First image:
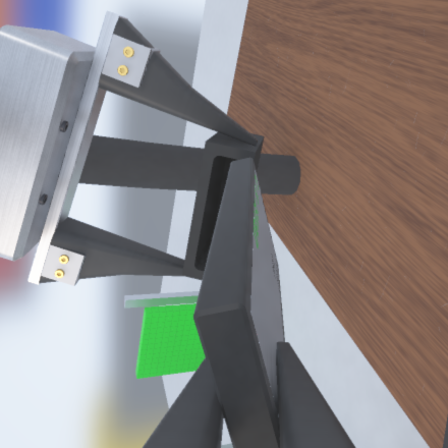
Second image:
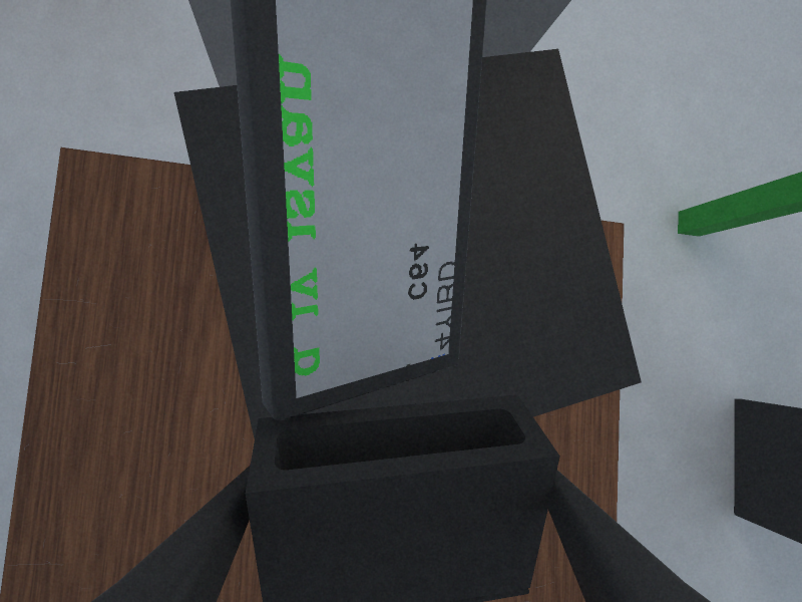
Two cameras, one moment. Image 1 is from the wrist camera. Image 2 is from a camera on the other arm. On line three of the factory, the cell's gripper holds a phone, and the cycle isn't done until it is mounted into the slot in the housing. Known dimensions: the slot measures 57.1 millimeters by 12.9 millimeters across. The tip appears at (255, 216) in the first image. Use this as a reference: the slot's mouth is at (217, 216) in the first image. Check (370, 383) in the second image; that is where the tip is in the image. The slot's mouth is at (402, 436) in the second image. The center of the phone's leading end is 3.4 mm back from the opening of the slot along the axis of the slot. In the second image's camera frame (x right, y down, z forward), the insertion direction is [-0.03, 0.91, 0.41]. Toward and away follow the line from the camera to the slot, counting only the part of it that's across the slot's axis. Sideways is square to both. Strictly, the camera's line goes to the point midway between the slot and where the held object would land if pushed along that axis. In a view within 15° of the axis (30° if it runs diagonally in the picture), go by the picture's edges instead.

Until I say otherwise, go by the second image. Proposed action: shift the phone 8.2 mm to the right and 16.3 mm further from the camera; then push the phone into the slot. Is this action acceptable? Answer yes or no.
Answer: No. That move goes the wrong way. Tilt the phone's rear end 6° nearer to the camera, pivoting on its tip. Turn it 24° clockwise, as seen from its rear end. Shift the phone 8.2 mm to the right and 16.3 mm nearer to the camera. Then guide it straight in.
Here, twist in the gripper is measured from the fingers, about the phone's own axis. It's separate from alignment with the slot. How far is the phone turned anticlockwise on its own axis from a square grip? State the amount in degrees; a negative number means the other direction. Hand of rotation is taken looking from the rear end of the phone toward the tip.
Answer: 14
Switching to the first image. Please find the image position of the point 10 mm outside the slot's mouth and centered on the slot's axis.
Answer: (212, 224)
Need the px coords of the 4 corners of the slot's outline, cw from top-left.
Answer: (214, 154), (242, 160), (219, 275), (193, 268)
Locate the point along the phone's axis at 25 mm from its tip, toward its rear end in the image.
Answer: (254, 239)
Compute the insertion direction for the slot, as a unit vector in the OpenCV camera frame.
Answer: [0.10, -0.25, 0.96]
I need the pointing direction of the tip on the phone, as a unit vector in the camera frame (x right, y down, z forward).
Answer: [0.01, -0.29, 0.96]
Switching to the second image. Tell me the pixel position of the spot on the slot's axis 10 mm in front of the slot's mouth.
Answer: (403, 401)
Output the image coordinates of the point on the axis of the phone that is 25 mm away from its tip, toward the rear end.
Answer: (370, 292)
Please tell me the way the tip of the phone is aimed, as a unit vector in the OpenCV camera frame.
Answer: [-0.03, 0.95, 0.32]
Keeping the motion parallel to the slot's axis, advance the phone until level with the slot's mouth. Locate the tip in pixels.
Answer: (370, 393)
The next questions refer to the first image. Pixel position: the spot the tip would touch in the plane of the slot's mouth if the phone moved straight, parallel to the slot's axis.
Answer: (256, 213)
